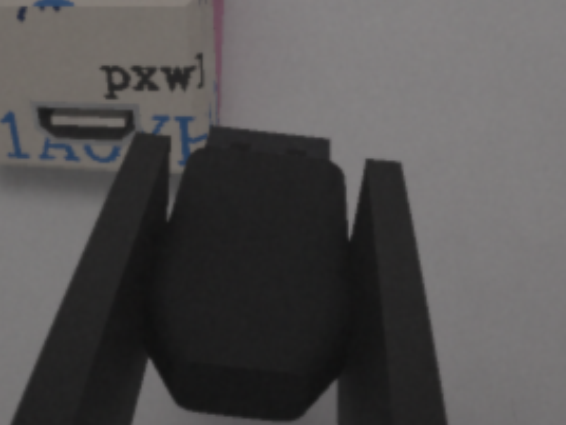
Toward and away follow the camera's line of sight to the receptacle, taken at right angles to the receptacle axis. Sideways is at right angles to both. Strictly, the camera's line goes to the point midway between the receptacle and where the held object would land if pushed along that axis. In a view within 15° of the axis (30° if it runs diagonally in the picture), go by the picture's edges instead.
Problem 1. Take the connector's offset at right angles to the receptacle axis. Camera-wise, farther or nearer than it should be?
Nearer
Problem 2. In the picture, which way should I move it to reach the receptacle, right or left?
left
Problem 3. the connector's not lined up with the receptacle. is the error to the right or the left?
to the right
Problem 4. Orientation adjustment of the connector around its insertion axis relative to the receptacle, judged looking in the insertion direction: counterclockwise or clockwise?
counterclockwise
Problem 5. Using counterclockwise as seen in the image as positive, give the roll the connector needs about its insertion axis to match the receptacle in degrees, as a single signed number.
7
